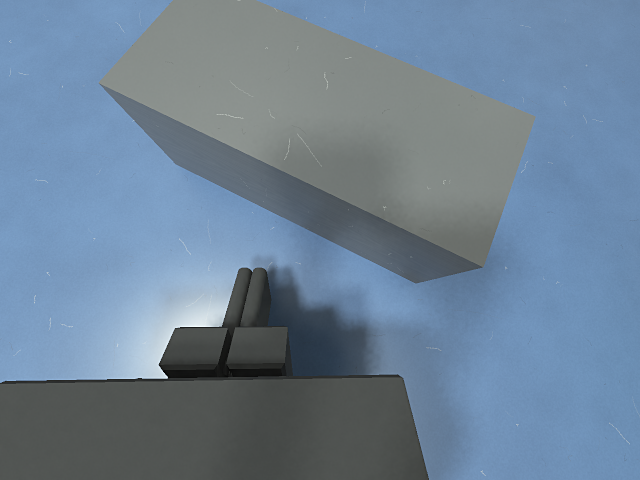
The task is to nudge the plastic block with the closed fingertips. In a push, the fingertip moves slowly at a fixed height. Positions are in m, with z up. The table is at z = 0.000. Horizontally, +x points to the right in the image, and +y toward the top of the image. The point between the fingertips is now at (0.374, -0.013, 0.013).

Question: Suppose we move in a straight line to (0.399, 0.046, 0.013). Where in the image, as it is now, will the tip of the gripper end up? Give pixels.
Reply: (313, 162)

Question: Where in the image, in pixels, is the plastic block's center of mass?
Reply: (317, 145)

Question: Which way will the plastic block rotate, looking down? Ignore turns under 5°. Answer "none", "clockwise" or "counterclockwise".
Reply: none

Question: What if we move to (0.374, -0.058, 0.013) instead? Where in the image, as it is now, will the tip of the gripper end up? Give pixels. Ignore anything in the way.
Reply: (249, 401)
